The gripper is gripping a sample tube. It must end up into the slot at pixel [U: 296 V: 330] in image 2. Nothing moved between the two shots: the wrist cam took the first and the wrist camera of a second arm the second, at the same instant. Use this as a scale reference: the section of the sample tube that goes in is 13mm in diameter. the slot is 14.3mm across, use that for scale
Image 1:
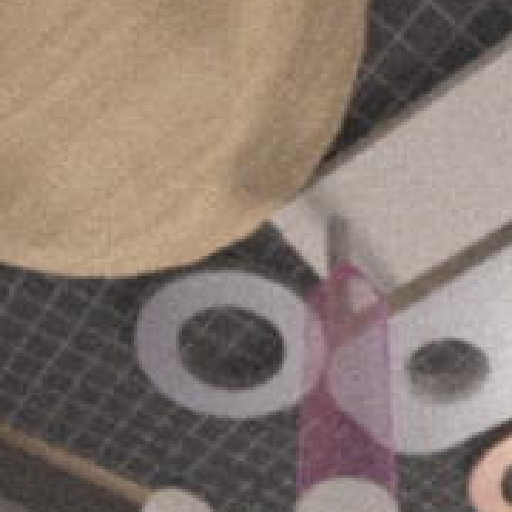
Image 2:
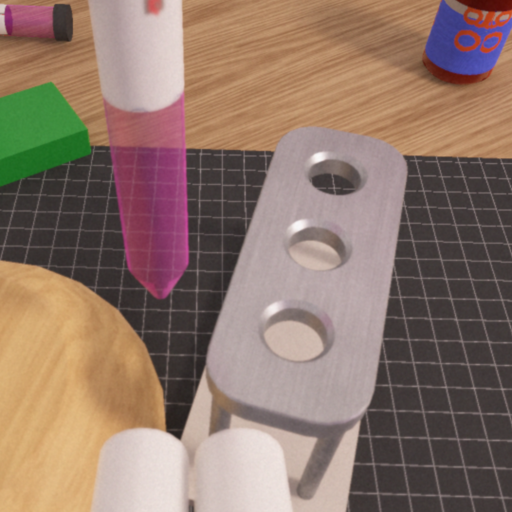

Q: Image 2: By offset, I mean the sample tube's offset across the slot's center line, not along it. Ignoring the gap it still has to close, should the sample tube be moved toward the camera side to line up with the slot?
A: Yes

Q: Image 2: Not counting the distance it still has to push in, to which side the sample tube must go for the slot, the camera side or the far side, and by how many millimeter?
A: To the camera side, 5 mm.

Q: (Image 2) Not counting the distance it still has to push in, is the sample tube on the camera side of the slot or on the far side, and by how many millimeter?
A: On the far side, 5 mm.

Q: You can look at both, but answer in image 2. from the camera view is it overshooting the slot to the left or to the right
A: to the left

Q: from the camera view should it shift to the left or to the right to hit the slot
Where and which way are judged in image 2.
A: to the right

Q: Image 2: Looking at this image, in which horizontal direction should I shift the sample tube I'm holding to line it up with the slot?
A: To the right.

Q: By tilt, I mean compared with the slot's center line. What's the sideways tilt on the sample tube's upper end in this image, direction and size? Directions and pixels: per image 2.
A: Left, 2°
